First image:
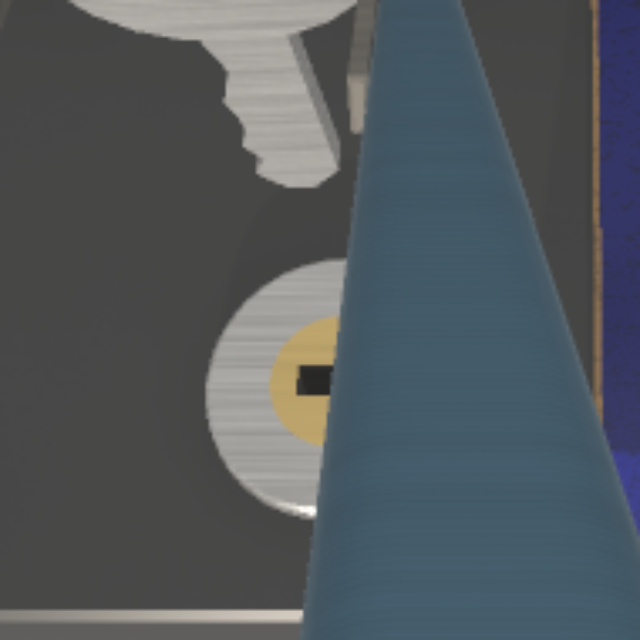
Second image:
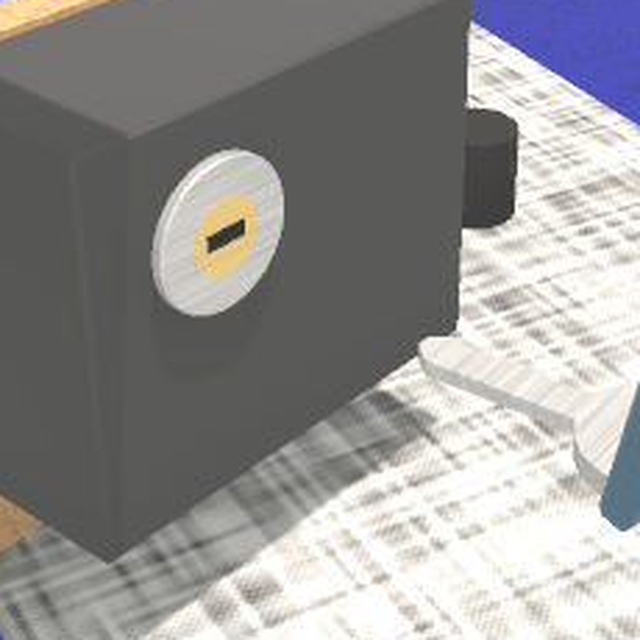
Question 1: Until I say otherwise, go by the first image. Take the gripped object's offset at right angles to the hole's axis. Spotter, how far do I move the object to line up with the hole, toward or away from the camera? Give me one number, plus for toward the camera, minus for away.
+3 mm
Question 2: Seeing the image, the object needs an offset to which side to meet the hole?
The left
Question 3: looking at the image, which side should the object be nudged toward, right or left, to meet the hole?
left
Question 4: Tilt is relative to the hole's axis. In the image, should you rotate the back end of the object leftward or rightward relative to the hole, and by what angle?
Rightward, 5.0°
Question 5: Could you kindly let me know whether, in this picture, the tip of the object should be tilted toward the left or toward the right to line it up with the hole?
The tip should be tilted toward the left.
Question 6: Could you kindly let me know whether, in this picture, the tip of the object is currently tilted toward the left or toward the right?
The tip is tilted toward the right.
